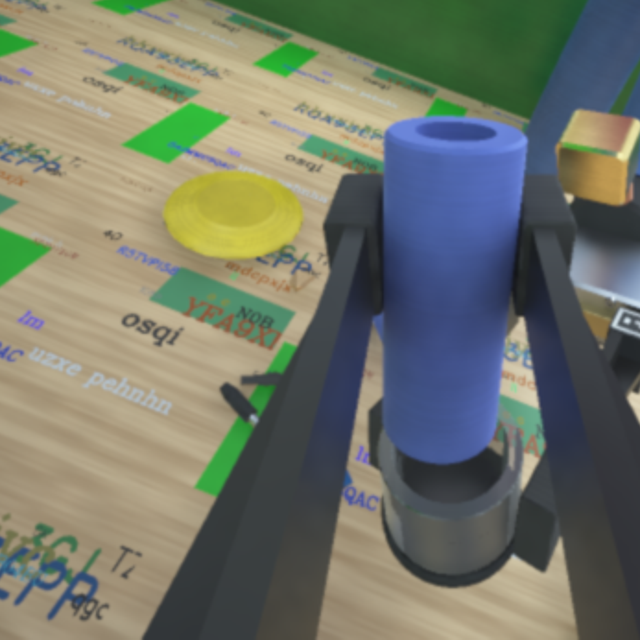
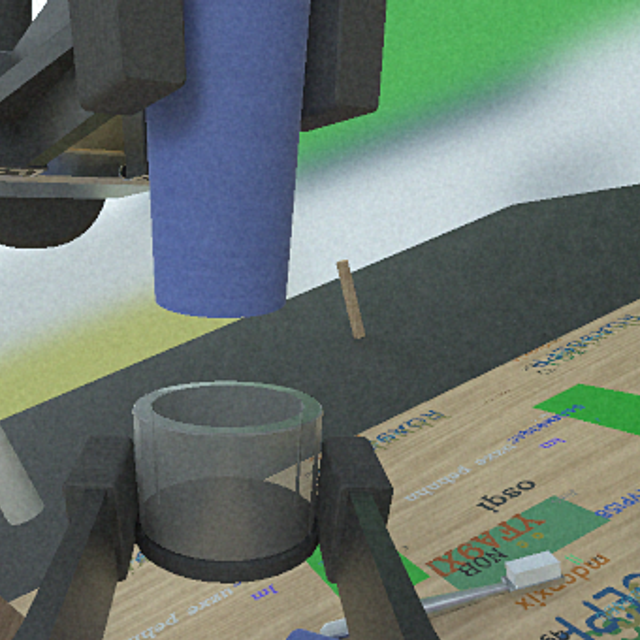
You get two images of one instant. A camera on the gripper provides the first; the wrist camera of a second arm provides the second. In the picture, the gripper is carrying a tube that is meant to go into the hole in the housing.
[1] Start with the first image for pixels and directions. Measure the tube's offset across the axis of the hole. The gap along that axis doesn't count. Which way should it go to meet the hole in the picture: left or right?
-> Right
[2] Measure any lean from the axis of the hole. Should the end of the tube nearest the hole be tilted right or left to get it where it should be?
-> right
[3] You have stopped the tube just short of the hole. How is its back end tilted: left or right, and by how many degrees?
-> Right, 5°
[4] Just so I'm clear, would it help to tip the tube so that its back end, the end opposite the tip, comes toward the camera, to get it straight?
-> Yes
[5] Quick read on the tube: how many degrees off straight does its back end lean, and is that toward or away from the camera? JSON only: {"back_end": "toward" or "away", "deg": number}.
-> {"back_end": "away", "deg": 9}
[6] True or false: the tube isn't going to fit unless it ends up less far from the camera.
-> False
